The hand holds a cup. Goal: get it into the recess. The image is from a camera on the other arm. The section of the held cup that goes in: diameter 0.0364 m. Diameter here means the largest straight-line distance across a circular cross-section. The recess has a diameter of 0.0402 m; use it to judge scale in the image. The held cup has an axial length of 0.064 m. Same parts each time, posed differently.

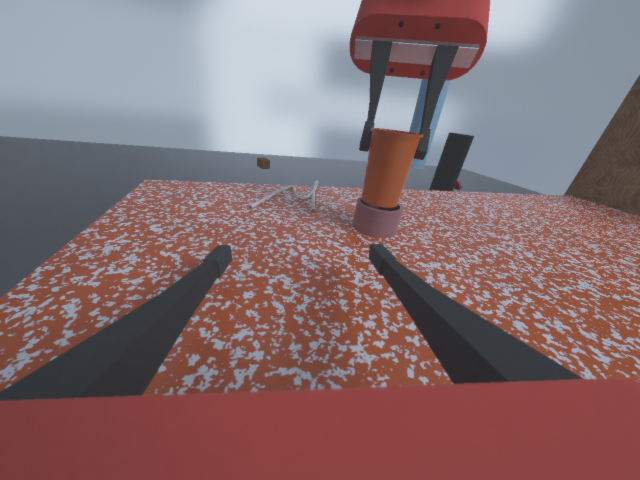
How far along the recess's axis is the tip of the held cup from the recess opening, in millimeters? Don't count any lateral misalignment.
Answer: 3.1 mm

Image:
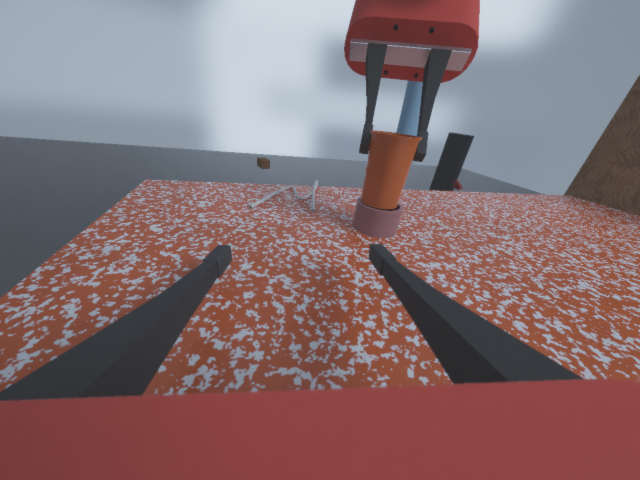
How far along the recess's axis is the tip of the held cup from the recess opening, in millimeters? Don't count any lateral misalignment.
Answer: 0.7 mm

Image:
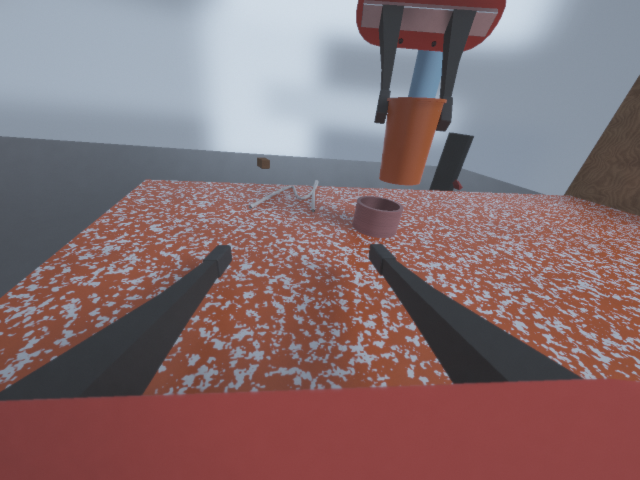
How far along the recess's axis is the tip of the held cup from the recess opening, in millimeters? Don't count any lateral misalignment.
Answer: 27.6 mm

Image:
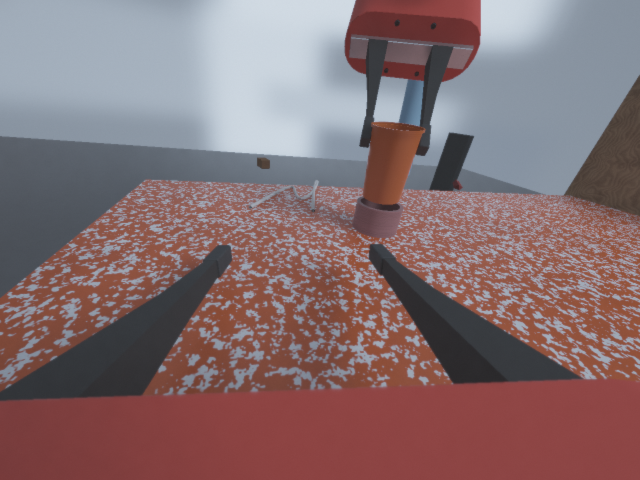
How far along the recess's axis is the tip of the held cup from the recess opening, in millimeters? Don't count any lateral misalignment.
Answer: 7.7 mm

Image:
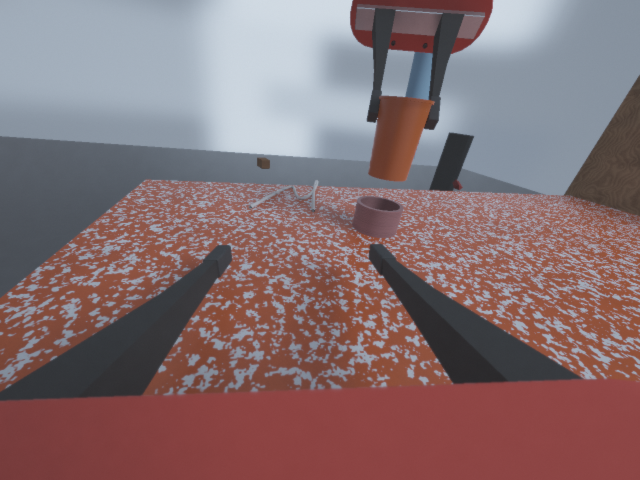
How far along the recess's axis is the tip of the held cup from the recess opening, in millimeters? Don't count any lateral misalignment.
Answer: 27.5 mm

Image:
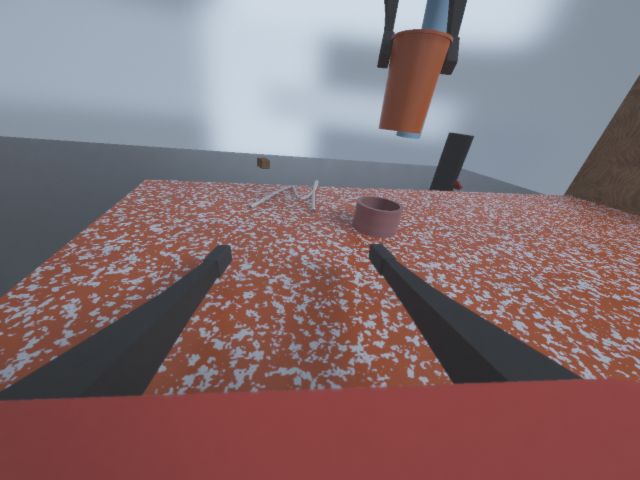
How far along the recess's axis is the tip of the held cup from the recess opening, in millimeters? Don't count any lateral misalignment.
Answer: 66.9 mm

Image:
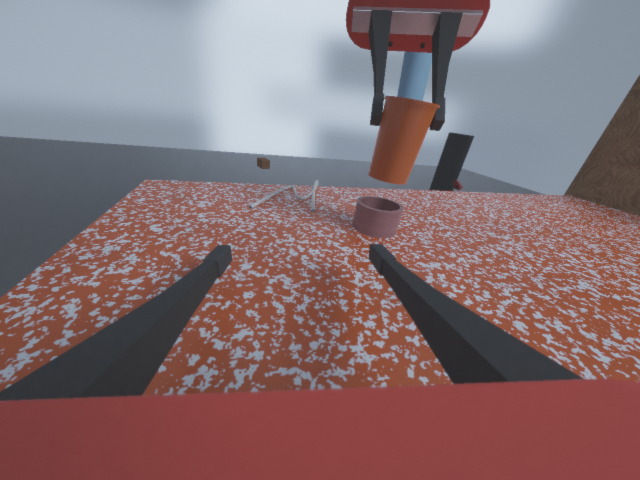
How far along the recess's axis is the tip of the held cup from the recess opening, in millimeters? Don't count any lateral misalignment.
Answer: 26.4 mm

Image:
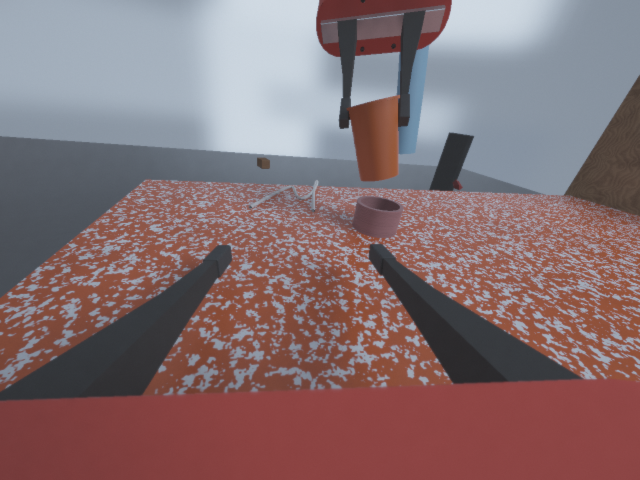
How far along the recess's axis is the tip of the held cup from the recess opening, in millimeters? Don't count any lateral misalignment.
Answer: 25.9 mm
